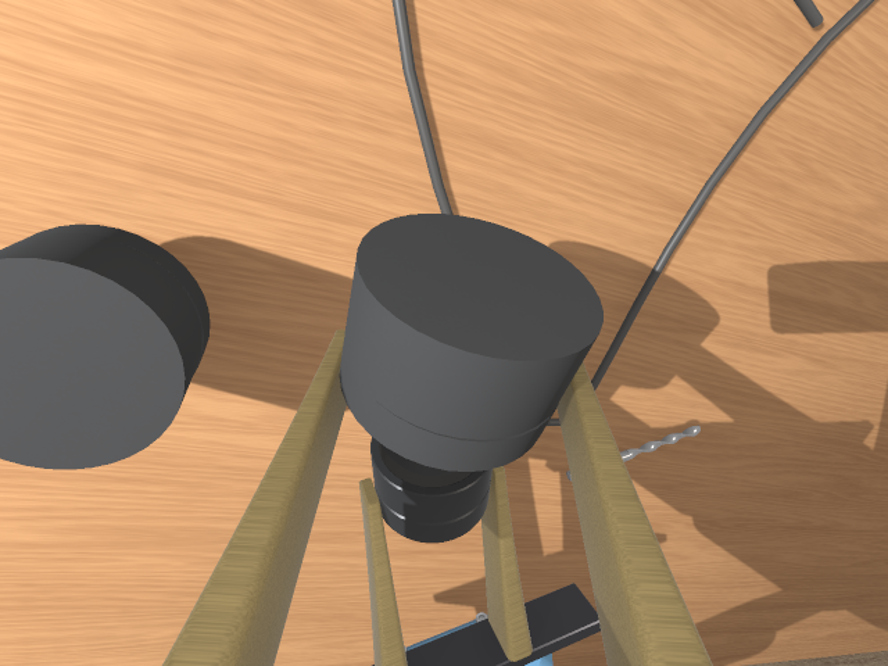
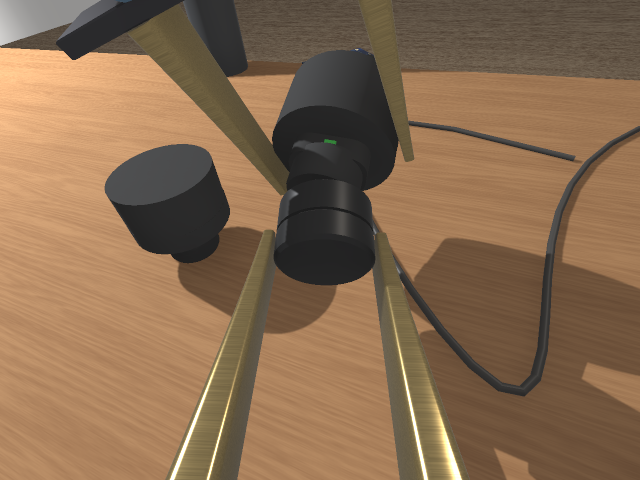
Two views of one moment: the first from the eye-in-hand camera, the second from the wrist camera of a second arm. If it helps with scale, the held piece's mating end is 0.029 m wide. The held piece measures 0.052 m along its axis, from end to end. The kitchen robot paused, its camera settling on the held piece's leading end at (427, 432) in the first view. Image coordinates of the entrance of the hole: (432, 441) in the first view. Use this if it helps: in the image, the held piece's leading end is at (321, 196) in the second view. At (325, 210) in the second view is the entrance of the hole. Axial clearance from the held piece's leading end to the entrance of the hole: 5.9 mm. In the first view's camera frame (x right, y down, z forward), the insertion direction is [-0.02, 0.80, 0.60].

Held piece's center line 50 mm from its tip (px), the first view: (480, 283)
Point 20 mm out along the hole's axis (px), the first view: (433, 390)
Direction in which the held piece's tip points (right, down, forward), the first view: [-0.24, 0.75, 0.61]
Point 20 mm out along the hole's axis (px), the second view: (326, 172)
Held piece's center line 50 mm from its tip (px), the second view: (345, 106)
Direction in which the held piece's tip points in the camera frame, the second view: [-0.23, 0.87, -0.44]
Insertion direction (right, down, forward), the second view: [-0.03, 0.84, -0.55]
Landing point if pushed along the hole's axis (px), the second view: (320, 208)
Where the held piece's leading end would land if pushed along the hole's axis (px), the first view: (427, 446)

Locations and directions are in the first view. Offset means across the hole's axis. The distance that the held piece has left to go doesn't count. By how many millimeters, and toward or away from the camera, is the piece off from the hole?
2 mm toward the camera.

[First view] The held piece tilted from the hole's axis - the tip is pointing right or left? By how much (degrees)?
Left, 13°

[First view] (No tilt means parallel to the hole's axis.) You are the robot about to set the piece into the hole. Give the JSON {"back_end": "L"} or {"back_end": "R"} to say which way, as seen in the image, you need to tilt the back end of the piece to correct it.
{"back_end": "L"}

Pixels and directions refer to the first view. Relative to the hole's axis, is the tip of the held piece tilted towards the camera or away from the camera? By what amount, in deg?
Away, 2°

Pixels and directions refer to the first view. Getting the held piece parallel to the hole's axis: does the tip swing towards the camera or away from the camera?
Towards

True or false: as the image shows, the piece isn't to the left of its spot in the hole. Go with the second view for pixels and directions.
False

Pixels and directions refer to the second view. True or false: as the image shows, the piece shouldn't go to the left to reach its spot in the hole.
True
